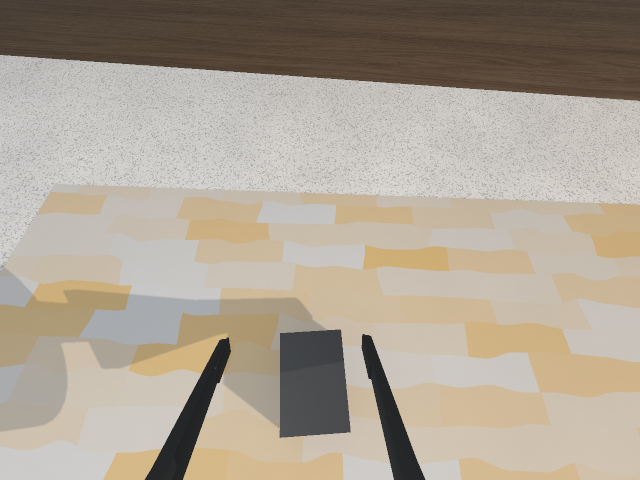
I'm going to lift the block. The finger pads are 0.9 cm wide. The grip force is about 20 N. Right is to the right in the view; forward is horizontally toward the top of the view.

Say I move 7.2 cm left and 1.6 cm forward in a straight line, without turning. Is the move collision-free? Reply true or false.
false
